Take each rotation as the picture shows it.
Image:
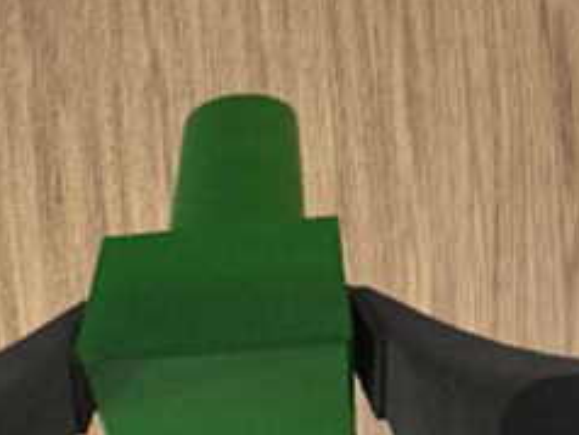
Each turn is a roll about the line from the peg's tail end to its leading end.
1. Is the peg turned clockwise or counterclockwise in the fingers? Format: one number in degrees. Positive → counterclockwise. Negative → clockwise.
+6
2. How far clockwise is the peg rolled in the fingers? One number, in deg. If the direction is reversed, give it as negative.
-6
